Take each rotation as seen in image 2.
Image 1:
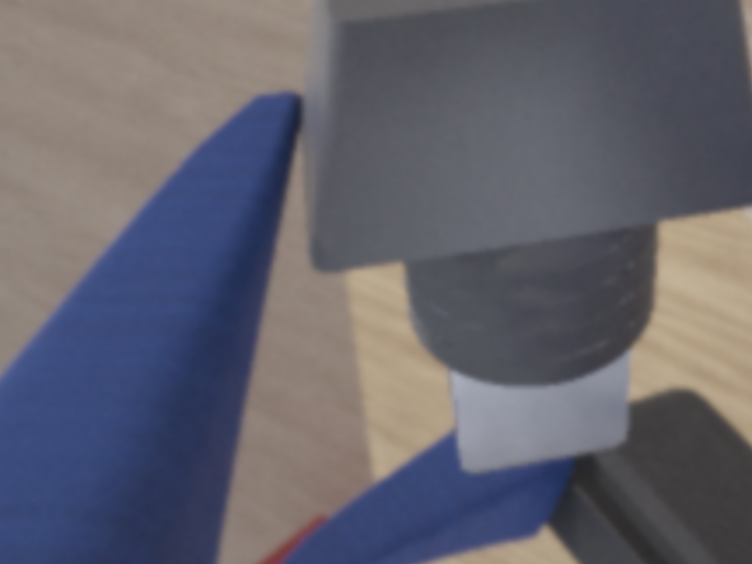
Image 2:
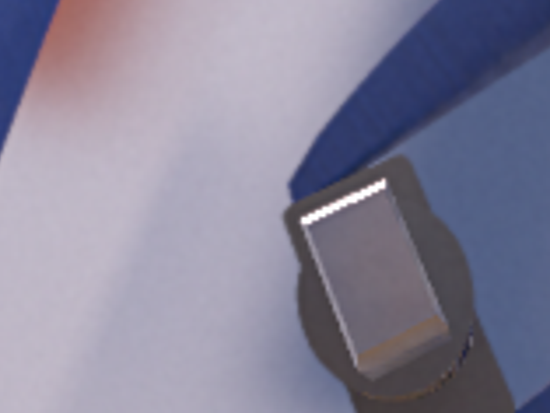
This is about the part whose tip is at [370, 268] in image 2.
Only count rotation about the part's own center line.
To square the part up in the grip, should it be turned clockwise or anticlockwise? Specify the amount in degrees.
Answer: Anticlockwise, 11°
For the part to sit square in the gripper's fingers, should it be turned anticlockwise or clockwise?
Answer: Anticlockwise
